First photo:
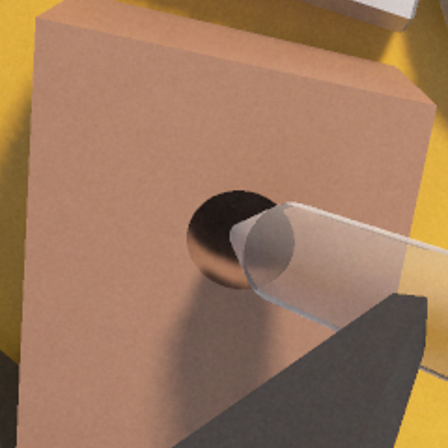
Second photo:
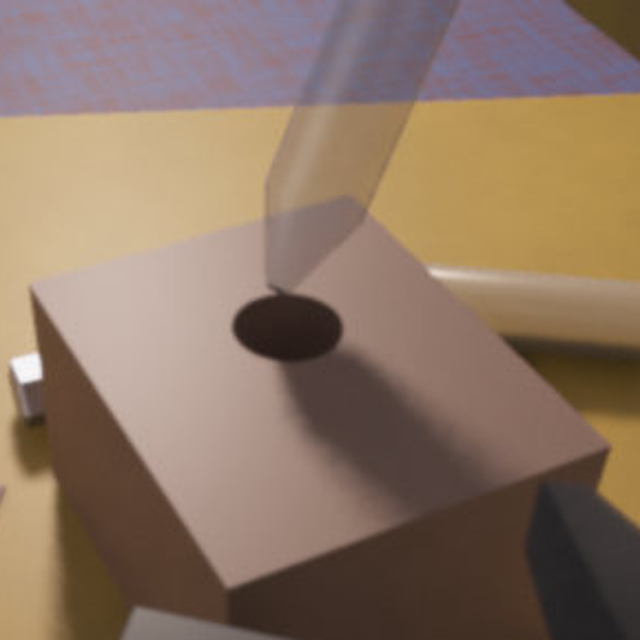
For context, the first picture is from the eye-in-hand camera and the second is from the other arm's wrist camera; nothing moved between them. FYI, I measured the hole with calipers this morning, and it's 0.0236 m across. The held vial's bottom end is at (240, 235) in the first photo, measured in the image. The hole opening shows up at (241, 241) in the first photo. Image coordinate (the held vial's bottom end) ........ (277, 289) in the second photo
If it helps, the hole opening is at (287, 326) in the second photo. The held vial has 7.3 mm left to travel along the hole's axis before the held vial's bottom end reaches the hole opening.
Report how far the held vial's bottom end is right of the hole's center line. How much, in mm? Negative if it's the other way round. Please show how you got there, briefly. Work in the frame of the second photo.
Tip at (277, 289), hole at (287, 326)
Gap along the axis ≈ 7.3 mm
Pushed straight in, it lands at (275, 318)
Its miss has a component of 12.3 px left
Scale that way ≈ 4.75 px/mm
Offset = 12.3 / 4.75 = 2.6 mm
Final answer: -2.6
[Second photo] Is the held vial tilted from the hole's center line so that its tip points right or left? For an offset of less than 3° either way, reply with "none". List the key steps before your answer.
Tip at (277, 289)
50 mm back along its center line: (377, 49)
If it were straight, that would be at (287, 57)
The difference has a component of 92.4 px right
At about 5.43 px/mm, that's 92.4 / 5.43 = 17.0 mm
Its rear end leans asin(17.0 / 50) = 20° that way, so its tip points left
Final answer: left
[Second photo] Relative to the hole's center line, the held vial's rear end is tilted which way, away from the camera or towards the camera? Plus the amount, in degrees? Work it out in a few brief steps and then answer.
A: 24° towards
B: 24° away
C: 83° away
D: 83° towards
If it were straight, the held vial would be seen about 54° from end-on
It's seen about 78° from end-on
Its rear end leans 78 - 54 = 24° away from the camera, so its tip points towards the camera
Final answer: B
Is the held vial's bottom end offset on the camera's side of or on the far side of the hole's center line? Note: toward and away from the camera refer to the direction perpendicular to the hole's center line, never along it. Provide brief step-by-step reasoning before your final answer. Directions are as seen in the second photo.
The second photo: tip at (277, 289), hole at (287, 326)
The first photo: tip at (240, 235), hole at (241, 241)
Let g be the gap along the axis, d the offset away from the second photo's camera, and s the offset to the right in the second photo
s ≈ -2.6 mm
In the second photo it looks 7.5 mm out along the axis: 0.8 g + 0.61 d = 7.5
In the first photo it looks -1.3 mm out along the axis: 0.31 g - 0.73 d + 0.61 s = -1.3
Solving: g = 7.3 mm, d = 2.7 mm
Final answer: far side
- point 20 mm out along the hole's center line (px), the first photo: (243, 271)
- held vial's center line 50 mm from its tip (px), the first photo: (383, 290)
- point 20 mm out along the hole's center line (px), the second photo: (292, 245)
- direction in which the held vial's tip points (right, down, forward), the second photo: [-0.36, 0.84, 0.40]
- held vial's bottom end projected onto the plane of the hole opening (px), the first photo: (239, 225)
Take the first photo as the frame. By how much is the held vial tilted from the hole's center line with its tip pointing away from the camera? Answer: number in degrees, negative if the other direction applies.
4
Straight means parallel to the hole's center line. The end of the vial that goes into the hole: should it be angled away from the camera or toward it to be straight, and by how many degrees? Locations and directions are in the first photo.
Toward the camera, 4°
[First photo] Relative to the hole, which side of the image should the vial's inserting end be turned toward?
Right
